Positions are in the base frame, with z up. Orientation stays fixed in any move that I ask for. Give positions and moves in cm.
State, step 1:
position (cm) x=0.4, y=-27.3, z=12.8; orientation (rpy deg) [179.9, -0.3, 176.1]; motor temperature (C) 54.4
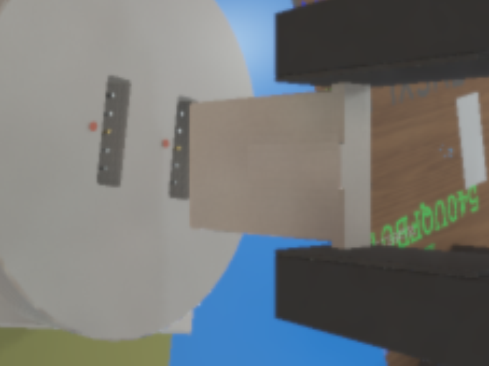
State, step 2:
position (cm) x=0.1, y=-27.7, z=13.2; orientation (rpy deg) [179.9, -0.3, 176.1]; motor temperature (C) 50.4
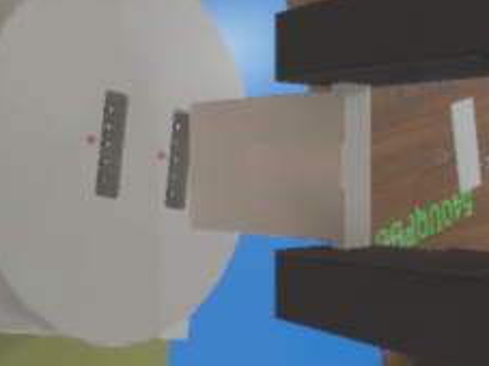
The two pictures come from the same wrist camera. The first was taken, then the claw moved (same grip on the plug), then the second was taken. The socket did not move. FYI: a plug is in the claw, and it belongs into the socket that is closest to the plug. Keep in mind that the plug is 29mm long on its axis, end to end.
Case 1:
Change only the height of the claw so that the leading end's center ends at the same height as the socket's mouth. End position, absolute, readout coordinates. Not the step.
x=0.1, y=-27.7, z=10.4
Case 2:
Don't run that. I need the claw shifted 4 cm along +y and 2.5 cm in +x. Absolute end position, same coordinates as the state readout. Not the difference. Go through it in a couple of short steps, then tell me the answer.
Now at x=0.1, y=-27.7, z=13.2
Move by x=2.5, y=4.0, z=0.0
x: 0.1 + 2.5 = 2.6
y: -27.7 + 4.0 = -23.7
z: 13.2 + 0.0 = 13.2
Final answer: x=2.6, y=-23.7, z=13.2
